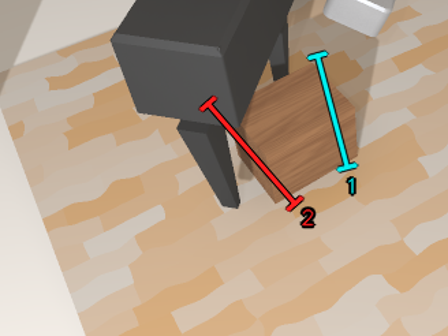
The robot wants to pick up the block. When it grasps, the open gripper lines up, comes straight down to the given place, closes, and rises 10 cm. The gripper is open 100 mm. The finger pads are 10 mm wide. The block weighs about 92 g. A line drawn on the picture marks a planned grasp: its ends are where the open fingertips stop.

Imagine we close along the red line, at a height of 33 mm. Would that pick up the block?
Yes
